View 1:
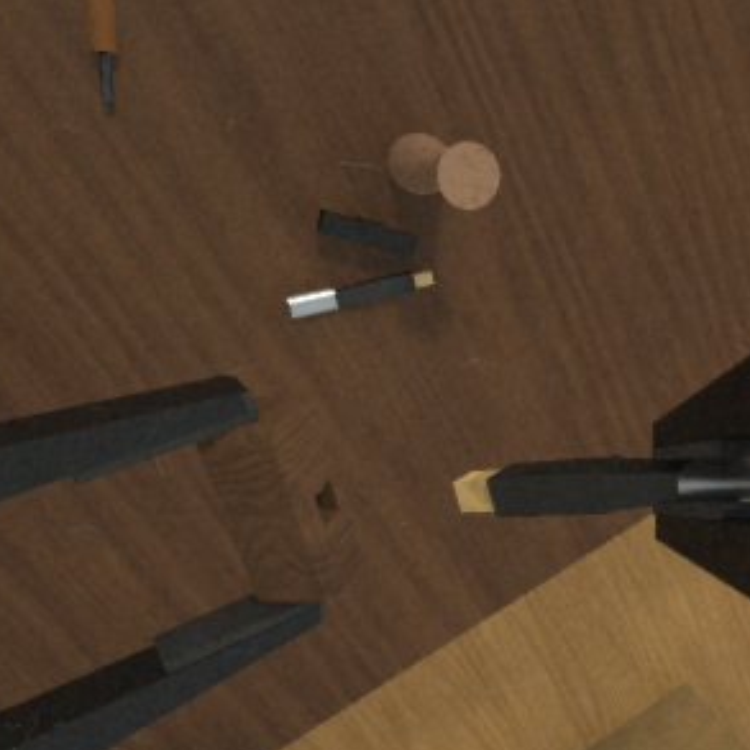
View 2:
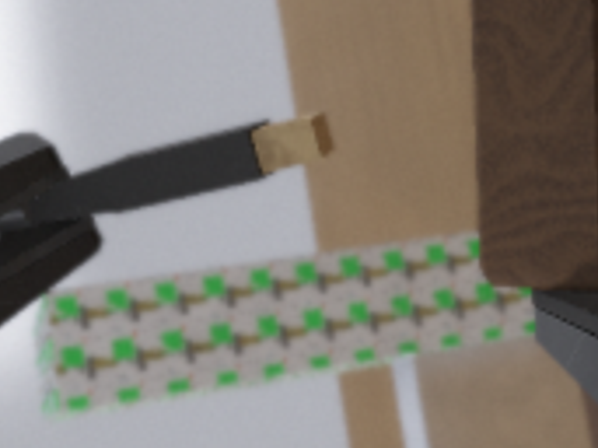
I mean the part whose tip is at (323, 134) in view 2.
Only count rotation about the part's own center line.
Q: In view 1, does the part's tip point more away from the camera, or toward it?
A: away

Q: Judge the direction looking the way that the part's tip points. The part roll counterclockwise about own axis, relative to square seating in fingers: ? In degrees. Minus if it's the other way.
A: 19.6

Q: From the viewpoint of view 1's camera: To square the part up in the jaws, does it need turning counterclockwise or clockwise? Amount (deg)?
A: 19.6° clockwise
